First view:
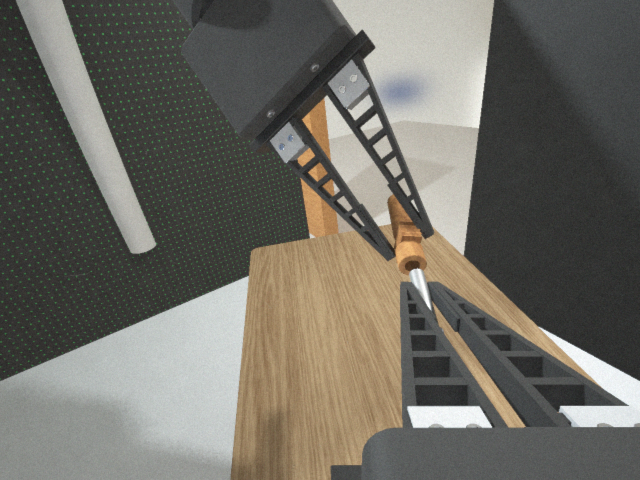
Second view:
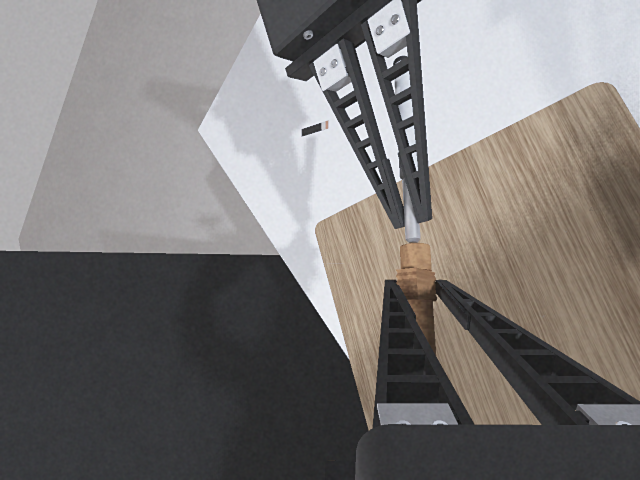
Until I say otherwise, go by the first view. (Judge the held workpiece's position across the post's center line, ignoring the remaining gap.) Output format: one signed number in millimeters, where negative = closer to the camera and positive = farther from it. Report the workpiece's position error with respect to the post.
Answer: -2.2

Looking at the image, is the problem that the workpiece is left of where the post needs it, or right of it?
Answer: It's left of it.

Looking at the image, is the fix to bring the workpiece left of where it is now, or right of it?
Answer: The fix is to bring it right.
